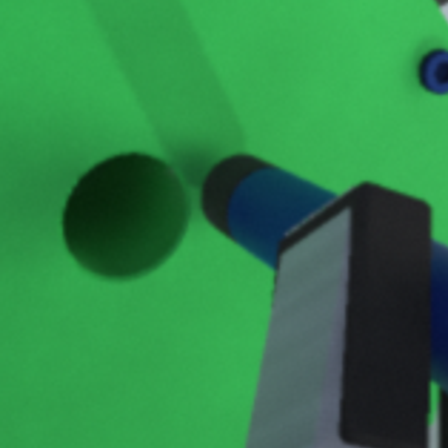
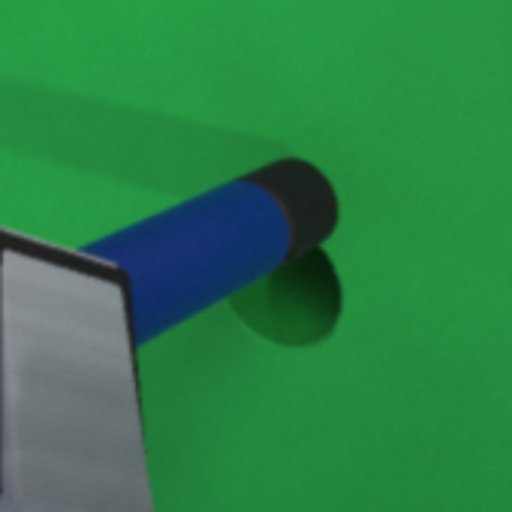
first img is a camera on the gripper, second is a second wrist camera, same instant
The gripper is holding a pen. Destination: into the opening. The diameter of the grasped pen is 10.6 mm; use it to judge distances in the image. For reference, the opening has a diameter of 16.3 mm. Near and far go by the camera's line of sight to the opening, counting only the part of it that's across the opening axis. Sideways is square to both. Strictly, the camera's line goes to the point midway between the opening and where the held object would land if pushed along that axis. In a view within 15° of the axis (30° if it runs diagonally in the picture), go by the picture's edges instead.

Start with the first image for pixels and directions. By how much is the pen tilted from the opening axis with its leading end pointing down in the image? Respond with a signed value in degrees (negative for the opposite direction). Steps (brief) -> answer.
Leading end at [236, 192]
50 mm back along its center line: [408, 291]
If it were straight, that would be at [422, 332]
The difference has a component of 43.1 px up in the image
At about 10.41 px/mm, that's 43.1 / 10.41 = 4.1 mm
Its tail end leans asin(4.1 / 50) = 5° that way, so its leading end points down in the image
Answer: +5
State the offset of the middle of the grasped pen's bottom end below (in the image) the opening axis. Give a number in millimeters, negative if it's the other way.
-1.8
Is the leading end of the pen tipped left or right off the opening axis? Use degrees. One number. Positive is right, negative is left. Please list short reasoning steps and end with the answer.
Leading end at [236, 192]
50 mm back along its center line: [408, 291]
If it were straight, that would be at [422, 332]
The difference has a component of 13.7 px left
At about 9.44 px/mm, that's 13.7 / 9.44 = 1.5 mm
Its tail end leans asin(1.5 / 50) = 2° that way, so its leading end points right
Answer: +2
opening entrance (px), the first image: [127, 216]
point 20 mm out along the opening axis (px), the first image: [173, 265]
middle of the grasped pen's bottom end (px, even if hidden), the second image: [301, 199]
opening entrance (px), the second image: [276, 284]
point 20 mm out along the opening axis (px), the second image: [197, 344]
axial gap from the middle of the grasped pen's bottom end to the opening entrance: 3.5 mm
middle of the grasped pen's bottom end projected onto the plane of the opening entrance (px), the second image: [314, 191]
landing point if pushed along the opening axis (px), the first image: [227, 185]
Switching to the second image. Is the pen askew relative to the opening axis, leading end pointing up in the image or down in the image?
down
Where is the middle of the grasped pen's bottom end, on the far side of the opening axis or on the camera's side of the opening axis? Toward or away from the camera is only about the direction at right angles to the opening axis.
camera's side
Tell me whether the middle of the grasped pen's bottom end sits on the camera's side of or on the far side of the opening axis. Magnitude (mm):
camera's side, 12.5 mm
